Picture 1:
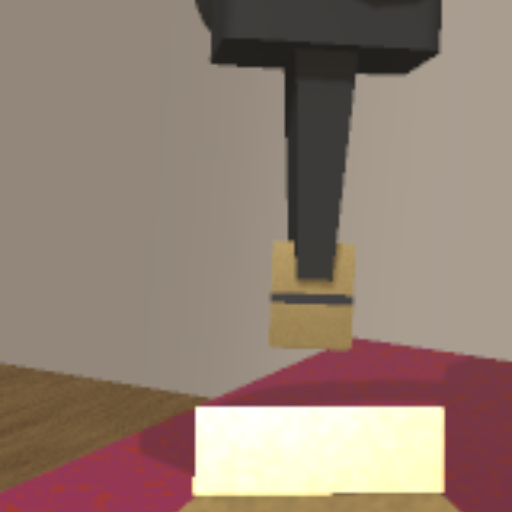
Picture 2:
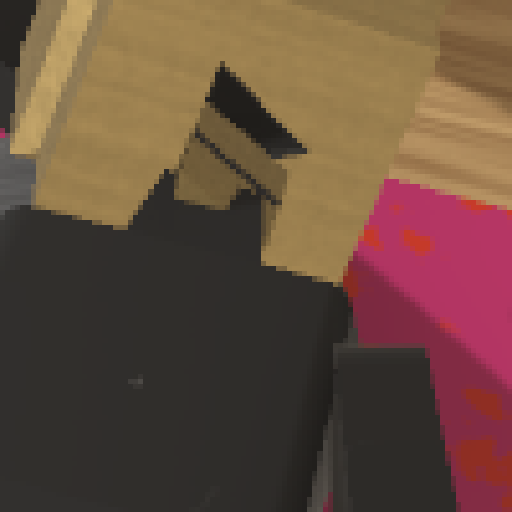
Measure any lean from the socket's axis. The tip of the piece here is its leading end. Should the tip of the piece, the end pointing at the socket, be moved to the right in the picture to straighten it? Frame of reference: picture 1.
Yes

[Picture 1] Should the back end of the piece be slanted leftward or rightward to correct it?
It should be slanted leftward.

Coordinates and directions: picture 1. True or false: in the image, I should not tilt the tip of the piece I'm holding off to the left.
True

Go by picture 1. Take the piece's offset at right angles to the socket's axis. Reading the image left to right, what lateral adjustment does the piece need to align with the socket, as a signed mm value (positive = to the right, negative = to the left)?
+1.3 mm

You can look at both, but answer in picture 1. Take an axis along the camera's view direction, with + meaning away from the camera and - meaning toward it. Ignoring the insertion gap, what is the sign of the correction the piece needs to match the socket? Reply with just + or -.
+

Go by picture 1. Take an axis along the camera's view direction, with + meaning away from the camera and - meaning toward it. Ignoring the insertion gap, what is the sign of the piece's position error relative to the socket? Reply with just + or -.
-

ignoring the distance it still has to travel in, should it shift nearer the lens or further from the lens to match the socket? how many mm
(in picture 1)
further from the lens, 1.0 mm

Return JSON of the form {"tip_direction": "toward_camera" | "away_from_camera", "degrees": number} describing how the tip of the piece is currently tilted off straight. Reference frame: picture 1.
{"tip_direction": "away_from_camera", "degrees": 10}

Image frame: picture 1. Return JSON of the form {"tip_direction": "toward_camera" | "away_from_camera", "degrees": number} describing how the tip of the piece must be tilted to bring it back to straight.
{"tip_direction": "toward_camera", "degrees": 10}

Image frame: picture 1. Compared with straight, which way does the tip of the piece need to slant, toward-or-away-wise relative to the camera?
Toward the camera
